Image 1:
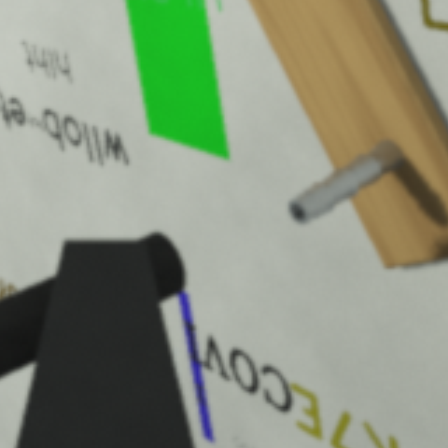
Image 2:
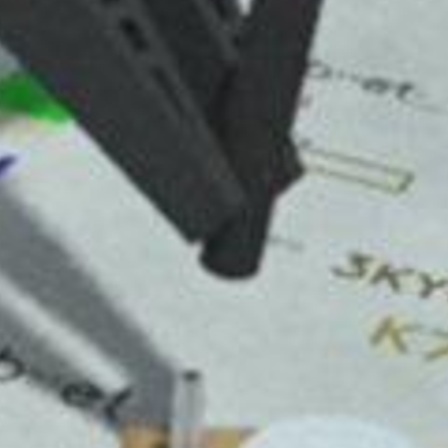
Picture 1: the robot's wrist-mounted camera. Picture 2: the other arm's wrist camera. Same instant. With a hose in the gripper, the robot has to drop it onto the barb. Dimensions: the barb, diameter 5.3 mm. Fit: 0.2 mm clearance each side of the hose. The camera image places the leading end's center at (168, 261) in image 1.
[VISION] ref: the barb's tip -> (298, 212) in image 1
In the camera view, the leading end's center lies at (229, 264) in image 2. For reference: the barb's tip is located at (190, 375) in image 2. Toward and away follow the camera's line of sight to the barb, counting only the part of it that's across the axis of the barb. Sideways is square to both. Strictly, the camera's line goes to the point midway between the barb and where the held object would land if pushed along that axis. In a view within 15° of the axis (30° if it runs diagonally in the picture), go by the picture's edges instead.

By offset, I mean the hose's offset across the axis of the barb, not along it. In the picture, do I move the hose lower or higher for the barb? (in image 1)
Move it lower in the picture.
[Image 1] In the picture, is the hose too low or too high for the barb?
It's too high in the picture.
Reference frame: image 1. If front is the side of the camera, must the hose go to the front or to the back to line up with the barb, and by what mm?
To the front, 3.9 mm.
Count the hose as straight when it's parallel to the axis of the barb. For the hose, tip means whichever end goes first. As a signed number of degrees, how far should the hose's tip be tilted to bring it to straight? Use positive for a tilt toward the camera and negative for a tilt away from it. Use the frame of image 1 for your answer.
-5°
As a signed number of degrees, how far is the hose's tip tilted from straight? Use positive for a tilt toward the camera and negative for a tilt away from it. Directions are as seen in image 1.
+5°
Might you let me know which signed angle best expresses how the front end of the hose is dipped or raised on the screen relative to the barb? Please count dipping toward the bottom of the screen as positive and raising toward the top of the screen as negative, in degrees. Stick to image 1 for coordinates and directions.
+6°
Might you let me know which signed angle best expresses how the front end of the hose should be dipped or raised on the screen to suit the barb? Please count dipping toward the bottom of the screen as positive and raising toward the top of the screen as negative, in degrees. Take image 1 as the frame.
-6°
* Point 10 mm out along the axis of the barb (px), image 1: (253, 240)
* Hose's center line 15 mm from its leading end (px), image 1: (81, 301)
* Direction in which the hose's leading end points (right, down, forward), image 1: [0.85, -0.25, 0.46]
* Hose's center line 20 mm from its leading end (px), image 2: (254, 147)
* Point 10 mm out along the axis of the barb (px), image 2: (194, 322)
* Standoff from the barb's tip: 22.4 mm
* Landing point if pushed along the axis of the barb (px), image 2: (219, 387)
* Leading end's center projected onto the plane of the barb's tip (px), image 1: (272, 199)
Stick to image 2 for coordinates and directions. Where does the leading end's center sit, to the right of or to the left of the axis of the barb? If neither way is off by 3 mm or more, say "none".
Right
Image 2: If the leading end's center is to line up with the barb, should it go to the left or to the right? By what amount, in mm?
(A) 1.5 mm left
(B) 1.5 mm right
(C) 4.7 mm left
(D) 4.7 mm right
C
